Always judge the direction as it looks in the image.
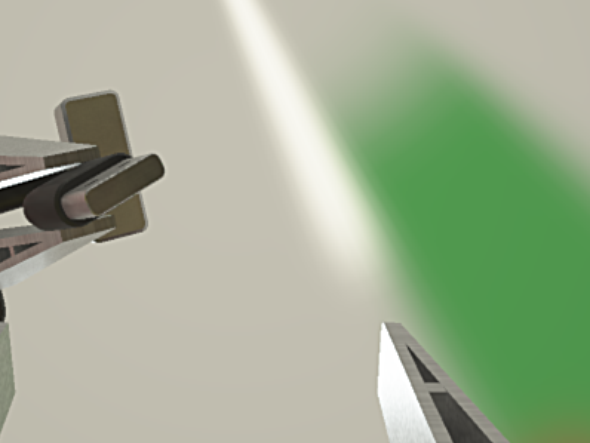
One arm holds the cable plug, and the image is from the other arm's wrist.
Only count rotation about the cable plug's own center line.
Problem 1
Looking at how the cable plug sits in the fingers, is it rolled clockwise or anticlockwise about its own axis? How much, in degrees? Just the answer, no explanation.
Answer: anticlockwise, 15°

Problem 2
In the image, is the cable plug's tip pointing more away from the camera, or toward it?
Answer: toward
